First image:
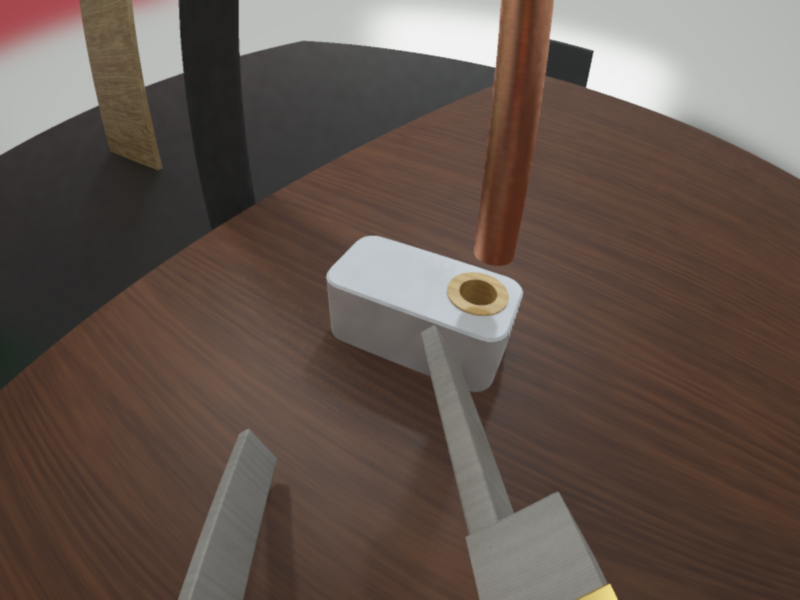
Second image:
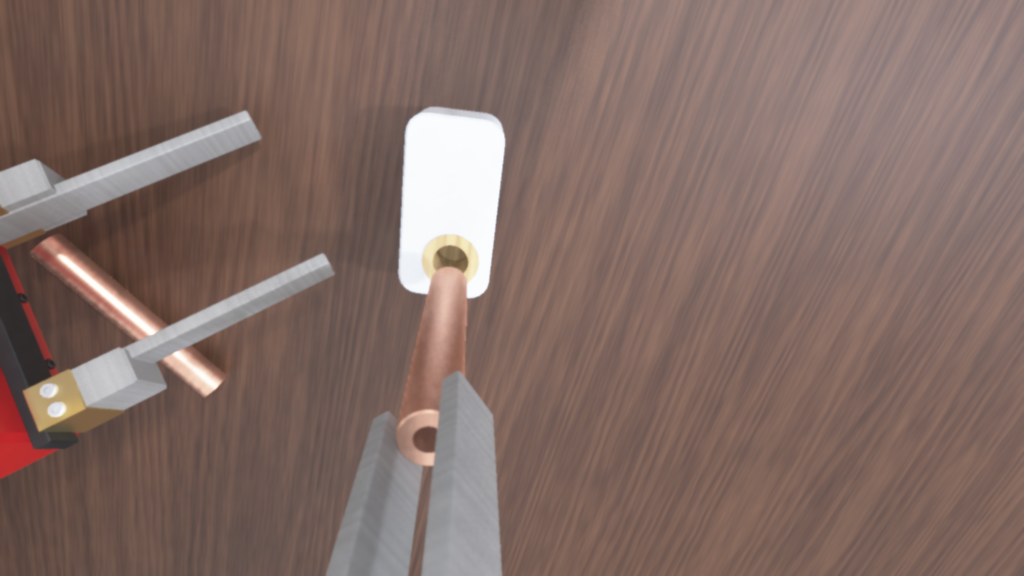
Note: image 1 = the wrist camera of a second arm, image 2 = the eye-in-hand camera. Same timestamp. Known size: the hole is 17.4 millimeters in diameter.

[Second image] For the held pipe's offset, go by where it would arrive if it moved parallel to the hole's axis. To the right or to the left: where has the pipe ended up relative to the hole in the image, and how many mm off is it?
To the right, 1 mm
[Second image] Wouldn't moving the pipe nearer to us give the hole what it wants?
Yes
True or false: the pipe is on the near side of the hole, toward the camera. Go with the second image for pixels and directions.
False
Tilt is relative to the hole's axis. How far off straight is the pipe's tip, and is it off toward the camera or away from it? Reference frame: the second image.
3°, away from the camera
